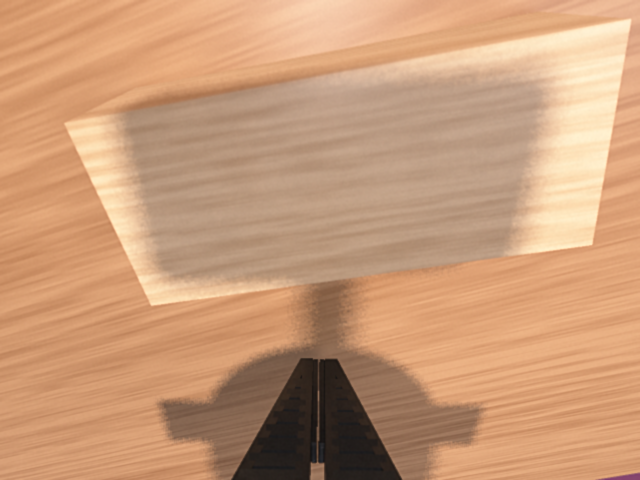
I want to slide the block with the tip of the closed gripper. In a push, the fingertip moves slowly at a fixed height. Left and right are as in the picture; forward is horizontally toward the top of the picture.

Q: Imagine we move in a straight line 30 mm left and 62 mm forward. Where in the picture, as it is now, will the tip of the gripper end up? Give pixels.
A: (202, 193)

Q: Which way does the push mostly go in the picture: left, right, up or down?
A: up

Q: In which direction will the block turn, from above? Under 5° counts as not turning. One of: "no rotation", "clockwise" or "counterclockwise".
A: clockwise
